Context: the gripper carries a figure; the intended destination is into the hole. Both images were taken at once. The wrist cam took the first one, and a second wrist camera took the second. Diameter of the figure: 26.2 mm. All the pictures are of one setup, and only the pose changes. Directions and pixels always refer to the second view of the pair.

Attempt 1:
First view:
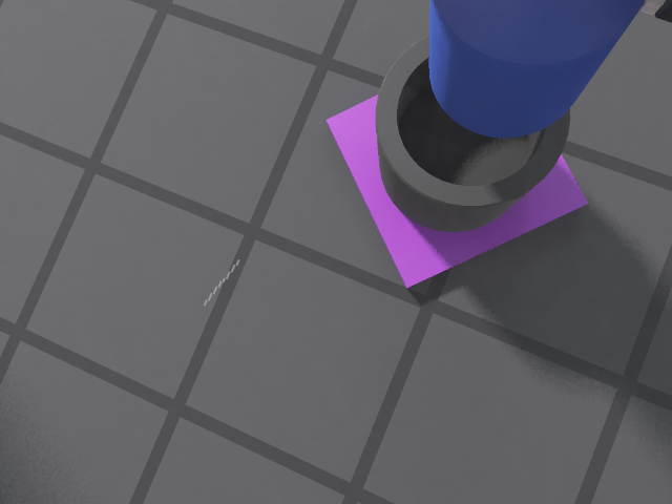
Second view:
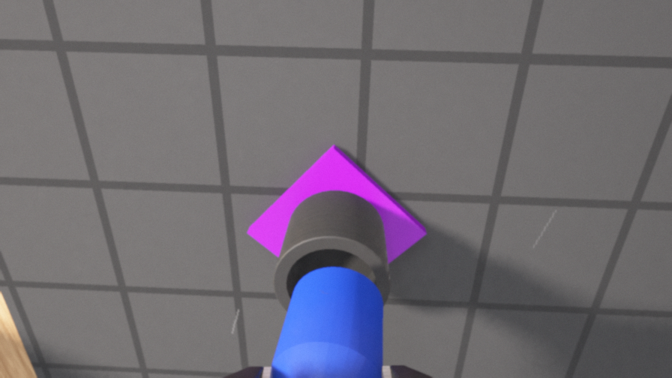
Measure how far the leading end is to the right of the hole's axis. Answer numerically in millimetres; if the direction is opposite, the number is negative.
+2
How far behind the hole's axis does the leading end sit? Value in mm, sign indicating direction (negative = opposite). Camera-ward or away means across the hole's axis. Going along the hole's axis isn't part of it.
-5
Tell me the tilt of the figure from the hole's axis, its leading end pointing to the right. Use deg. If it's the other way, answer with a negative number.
+3

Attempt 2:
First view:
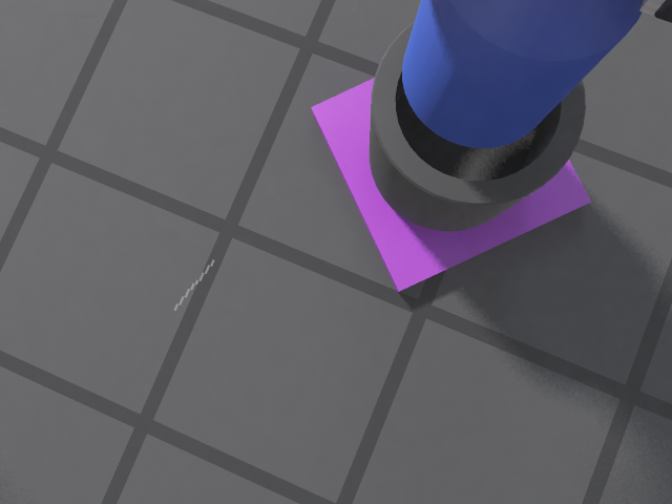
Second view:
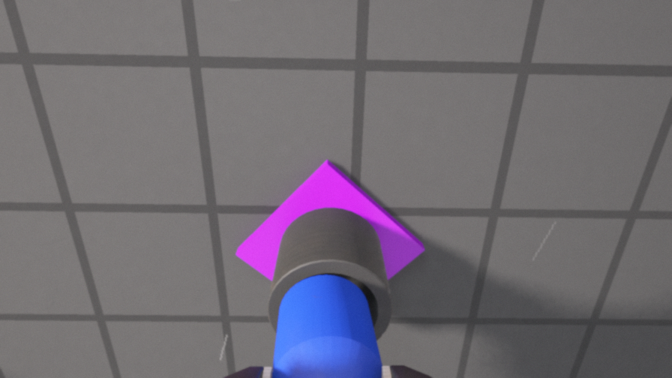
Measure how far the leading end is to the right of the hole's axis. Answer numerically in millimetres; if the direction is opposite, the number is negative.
-2
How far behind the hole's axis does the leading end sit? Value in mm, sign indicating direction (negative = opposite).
-2
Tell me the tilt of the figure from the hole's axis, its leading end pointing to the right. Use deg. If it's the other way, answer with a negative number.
-3

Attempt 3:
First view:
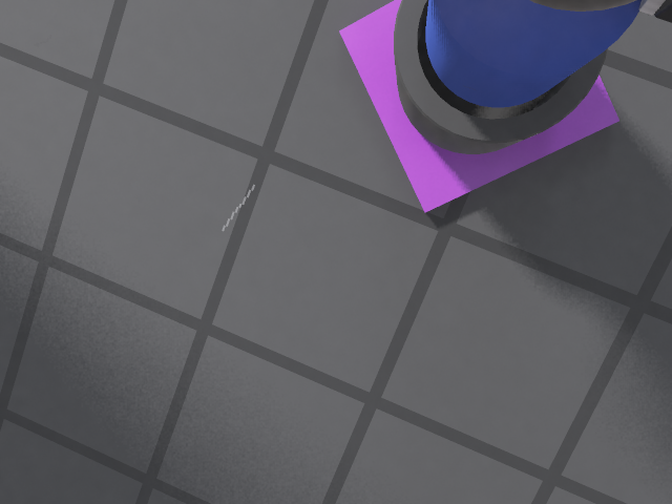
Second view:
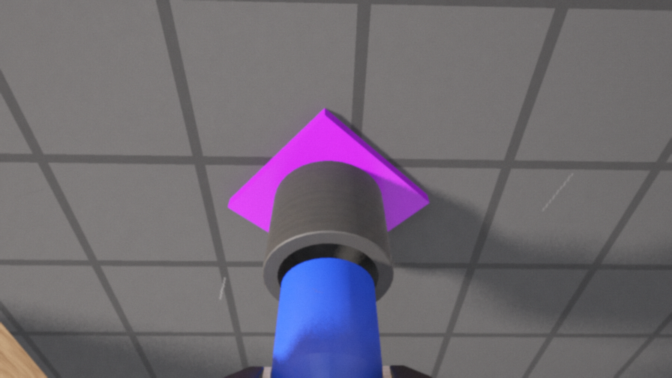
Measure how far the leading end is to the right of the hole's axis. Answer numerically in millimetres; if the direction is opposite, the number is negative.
0
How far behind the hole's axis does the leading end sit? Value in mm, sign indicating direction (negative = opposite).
0
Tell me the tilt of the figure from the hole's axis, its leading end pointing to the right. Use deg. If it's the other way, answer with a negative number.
0

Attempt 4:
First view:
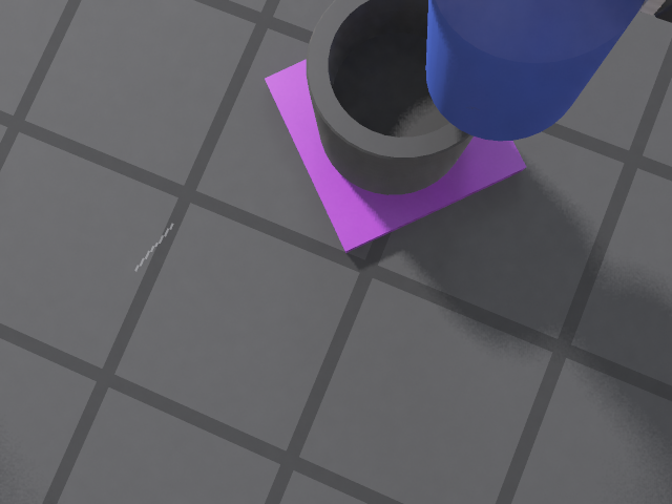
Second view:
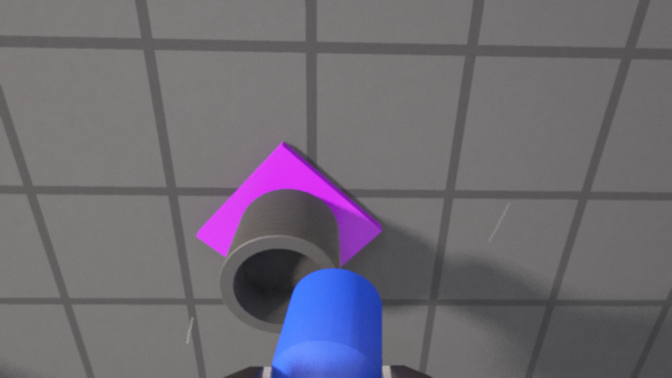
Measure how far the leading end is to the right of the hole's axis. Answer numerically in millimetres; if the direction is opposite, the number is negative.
+17
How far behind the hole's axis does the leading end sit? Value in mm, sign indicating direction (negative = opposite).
-2
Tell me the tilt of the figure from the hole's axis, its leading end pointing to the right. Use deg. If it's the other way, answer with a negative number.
+7
